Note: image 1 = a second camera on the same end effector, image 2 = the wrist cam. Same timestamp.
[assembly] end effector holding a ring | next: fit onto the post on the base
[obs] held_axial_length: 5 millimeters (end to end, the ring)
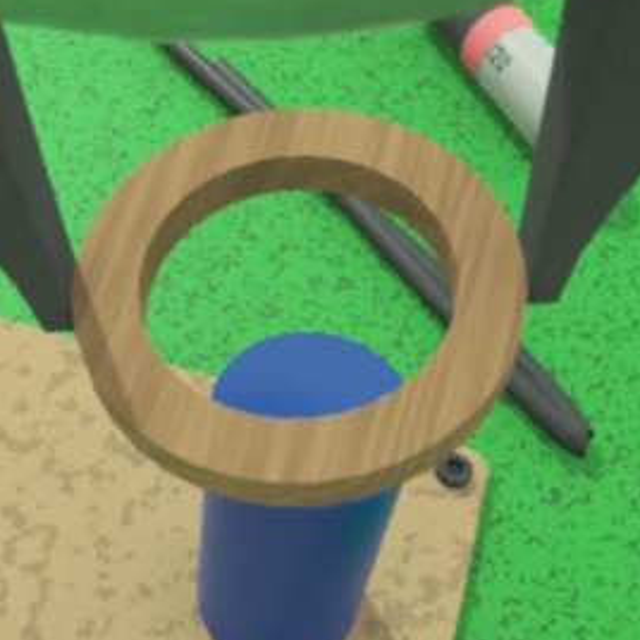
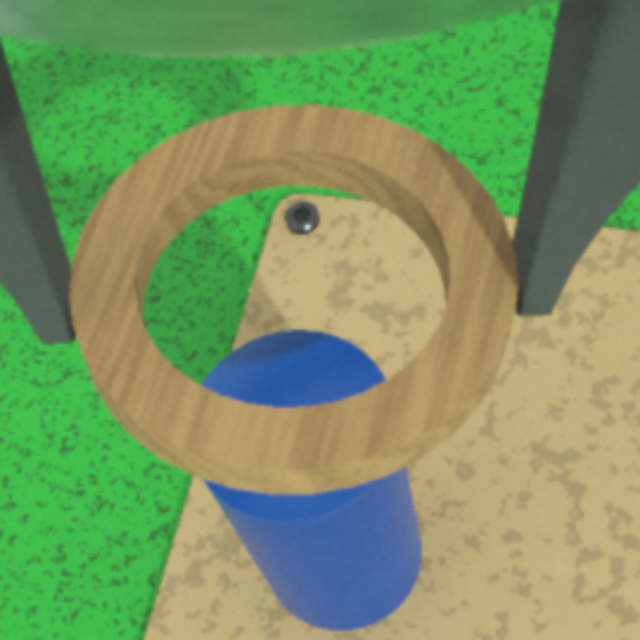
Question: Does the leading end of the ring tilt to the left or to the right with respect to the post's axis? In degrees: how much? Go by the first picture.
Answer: right, 6.9°
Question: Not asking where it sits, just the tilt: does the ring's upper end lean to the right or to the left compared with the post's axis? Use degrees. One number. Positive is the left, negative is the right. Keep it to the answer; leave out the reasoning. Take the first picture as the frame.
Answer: 6.9
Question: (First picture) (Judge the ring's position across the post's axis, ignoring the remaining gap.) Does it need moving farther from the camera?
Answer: Yes.
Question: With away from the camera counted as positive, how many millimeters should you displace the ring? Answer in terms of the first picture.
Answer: 2.9 mm
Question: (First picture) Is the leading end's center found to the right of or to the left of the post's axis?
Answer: left
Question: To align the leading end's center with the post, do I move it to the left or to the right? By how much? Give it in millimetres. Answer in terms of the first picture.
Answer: right, 3.5 mm
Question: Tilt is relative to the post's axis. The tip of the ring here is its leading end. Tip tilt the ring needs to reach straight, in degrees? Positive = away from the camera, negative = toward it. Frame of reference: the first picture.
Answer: -5.5°
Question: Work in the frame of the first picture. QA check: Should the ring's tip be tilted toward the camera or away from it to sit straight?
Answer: The tip should be tilted 5.5° toward the camera.
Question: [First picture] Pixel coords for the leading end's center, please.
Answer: (299, 310)
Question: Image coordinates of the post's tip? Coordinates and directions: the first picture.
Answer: (314, 416)
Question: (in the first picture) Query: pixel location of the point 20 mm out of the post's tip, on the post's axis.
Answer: (338, 300)
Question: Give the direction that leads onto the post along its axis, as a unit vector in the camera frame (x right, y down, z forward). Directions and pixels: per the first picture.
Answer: [-0.08, 0.52, 0.85]
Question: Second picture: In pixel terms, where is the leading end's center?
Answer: (293, 303)
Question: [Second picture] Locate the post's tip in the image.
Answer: (290, 421)
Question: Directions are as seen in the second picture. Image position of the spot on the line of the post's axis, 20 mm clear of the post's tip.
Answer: (255, 334)
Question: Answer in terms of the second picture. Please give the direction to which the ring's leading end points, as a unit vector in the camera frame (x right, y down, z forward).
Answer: [0.05, 0.45, 0.89]
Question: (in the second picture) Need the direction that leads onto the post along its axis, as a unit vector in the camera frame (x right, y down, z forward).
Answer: [0.19, 0.38, 0.91]
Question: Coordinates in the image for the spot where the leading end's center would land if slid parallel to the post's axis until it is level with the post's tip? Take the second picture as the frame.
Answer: (324, 399)
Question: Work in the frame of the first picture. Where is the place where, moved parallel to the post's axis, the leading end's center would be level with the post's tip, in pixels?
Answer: (279, 432)
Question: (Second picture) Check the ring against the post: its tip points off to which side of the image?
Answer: Left
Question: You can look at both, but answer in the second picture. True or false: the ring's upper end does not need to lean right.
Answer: true
